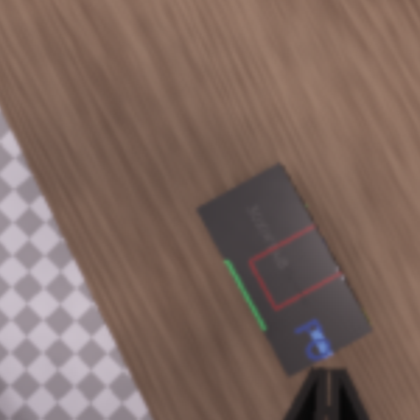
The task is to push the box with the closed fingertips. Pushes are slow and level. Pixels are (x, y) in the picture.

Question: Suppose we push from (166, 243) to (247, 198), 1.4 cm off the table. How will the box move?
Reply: It slides, and turns clockwise by about 25° (seen from above).
